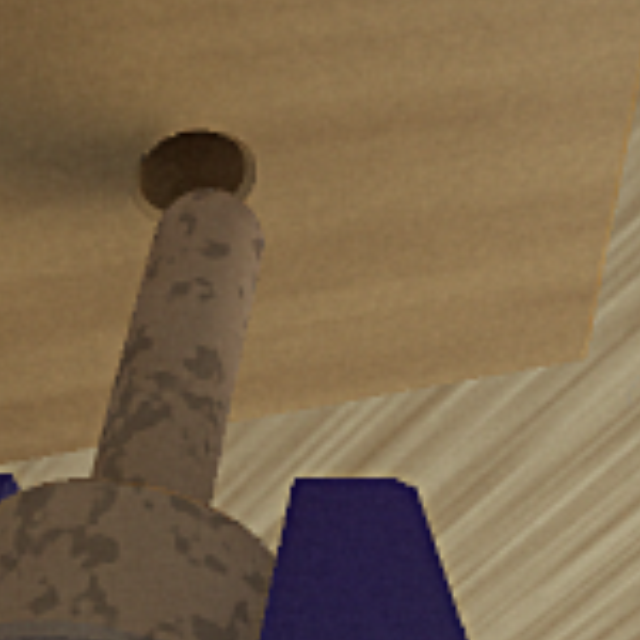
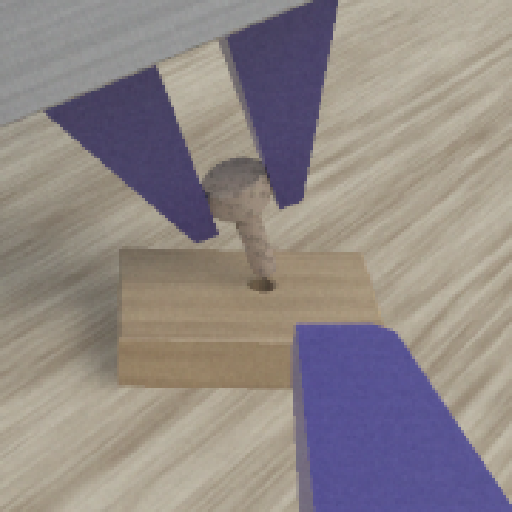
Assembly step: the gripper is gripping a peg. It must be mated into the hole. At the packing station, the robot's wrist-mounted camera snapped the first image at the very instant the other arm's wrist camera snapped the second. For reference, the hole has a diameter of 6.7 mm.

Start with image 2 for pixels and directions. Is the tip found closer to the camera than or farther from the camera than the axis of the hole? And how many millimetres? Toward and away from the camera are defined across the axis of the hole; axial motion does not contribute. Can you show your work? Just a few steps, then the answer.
Image 2: tip at [267, 274], hole at [261, 283]
Image 1: tip at [219, 204], hole at [193, 179]
Let g be the gap along the axis, d the offset away from image 2's camera, and s the offset to the right in image 2
s ≈ 1.1 mm
In image 2 it looks 2.5 mm out along the axis: 0.83 g + 0.56 d = 2.5
In image 1 it looks 1.8 mm out along the axis: 0.66 g - 0.72 d + 0.21 s = 1.8
Solving: g = 2.8 mm, d = 0.4 mm
So: 0.4 mm farther
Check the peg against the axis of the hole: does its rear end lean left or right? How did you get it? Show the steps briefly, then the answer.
Tip at [267, 274]
30 mm back along its center line: [234, 184]
If it were straight, that would be at [278, 172]
The difference has a component of 41.7 px left
At about 4.15 px/mm, that's 41.7 / 4.15 = 10.0 mm
Its rear end leans asin(10.0 / 30) = 19° that way, so its tip points right
So: left
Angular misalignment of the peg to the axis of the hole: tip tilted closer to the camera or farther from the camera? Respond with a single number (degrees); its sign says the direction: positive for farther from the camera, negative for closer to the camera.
8
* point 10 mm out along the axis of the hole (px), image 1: [220, 295]
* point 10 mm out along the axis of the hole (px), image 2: [265, 251]
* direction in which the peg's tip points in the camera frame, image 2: [0.31, 0.73, 0.61]
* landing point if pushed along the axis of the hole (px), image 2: [266, 283]
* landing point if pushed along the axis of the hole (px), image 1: [211, 174]
